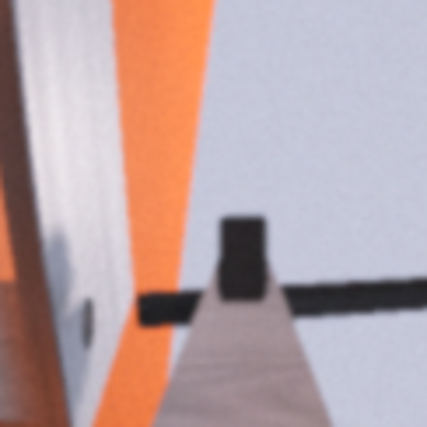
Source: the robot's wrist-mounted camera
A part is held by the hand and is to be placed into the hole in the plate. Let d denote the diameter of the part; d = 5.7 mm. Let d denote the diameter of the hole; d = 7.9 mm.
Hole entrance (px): (88, 323)
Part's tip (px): (138, 310)
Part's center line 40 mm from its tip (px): (381, 296)
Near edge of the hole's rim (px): (81, 323)
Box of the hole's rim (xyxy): [81, 296, 94, 350]
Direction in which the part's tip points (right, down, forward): [-0.96, 0.05, -0.27]
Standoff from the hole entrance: 6.6 mm
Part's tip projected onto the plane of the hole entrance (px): (95, 309)
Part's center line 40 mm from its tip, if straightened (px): (405, 315)
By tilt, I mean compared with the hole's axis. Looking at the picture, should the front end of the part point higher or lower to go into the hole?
higher
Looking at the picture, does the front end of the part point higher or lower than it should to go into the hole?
lower
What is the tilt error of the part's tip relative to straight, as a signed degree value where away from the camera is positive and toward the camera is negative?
-19.1°
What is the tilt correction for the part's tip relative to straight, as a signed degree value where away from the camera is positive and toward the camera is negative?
+19.1°
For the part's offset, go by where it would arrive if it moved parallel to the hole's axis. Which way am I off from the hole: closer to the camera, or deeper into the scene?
Deeper into the scene.
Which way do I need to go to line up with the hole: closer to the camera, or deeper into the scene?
Closer to the camera.
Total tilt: 19.6 deg
